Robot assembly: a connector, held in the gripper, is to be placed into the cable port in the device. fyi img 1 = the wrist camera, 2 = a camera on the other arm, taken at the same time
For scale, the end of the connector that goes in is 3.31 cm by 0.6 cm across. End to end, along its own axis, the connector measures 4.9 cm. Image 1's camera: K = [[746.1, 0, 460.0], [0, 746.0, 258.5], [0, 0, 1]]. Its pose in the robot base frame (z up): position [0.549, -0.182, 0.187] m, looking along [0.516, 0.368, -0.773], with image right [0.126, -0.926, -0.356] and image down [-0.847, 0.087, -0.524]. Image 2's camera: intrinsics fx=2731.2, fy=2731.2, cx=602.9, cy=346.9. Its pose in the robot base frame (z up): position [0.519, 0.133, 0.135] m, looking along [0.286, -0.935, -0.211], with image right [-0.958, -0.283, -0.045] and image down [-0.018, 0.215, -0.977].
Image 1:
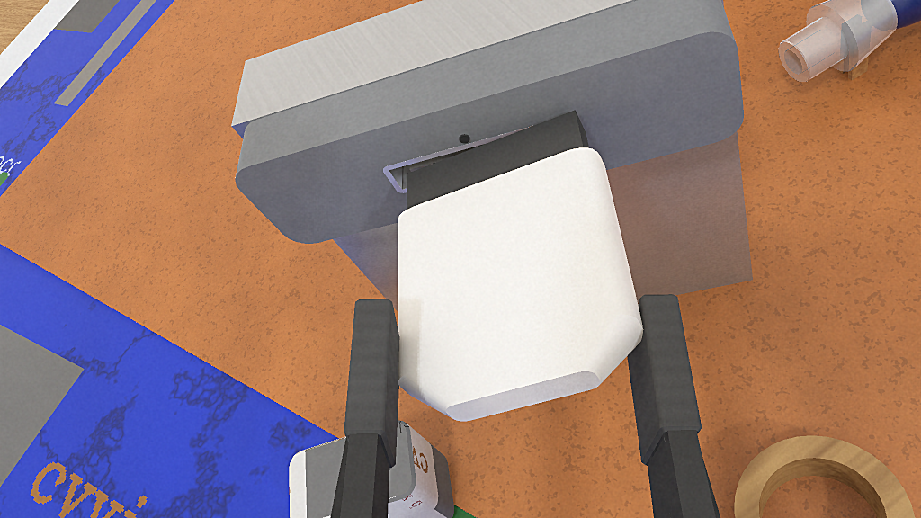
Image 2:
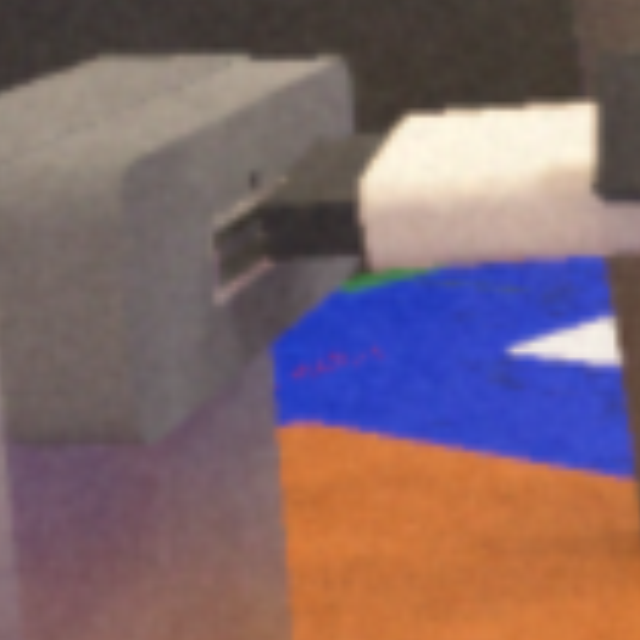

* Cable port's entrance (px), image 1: [475, 158]
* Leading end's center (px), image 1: [493, 152]
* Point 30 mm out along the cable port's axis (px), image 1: [480, 292]
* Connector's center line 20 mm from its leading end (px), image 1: [503, 237]
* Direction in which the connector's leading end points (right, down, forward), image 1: [-0.05, -0.79, 0.61]
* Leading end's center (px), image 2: [292, 196]
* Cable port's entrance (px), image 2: [257, 234]
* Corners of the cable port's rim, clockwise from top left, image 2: [213, 232], [292, 181], [296, 235], [217, 292]
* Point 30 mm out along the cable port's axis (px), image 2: [532, 228]
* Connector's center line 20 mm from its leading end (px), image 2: [474, 184]
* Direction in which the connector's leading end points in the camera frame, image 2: [-0.99, 0.06, 0.10]
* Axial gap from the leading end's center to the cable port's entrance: 3.0 mm
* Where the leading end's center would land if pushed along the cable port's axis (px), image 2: [265, 197]
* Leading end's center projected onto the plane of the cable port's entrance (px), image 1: [493, 140]

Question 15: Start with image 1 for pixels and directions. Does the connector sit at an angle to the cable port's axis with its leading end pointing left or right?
Left

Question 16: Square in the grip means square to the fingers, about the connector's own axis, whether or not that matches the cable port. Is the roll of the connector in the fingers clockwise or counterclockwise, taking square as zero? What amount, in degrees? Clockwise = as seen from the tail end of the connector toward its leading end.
24 degrees counterclockwise

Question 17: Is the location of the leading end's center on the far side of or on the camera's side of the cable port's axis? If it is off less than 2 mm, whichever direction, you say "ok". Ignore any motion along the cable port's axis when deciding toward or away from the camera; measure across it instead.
Camera's side

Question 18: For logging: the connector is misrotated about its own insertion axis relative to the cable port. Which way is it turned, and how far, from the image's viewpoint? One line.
counterclockwise 4 degrees

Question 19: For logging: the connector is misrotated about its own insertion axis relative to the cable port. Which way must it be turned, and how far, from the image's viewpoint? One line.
clockwise 4 degrees

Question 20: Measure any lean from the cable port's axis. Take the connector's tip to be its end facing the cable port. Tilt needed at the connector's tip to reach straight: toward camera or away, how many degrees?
Toward, 3°

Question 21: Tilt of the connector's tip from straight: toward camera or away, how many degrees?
Away, 3°

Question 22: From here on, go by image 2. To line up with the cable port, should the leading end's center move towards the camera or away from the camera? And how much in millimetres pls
4.1 mm towards

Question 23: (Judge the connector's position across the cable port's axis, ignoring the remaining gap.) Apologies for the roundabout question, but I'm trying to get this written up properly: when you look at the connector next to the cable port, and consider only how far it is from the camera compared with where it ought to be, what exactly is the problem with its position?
It's too far from the camera
